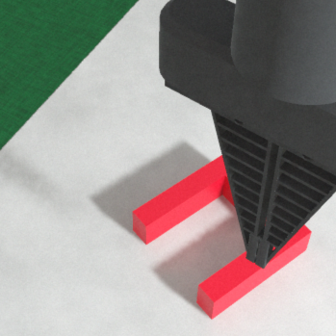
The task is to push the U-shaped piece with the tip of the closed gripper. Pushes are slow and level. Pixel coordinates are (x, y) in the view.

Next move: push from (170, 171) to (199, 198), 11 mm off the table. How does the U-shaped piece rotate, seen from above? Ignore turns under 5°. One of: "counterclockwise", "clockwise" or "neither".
neither
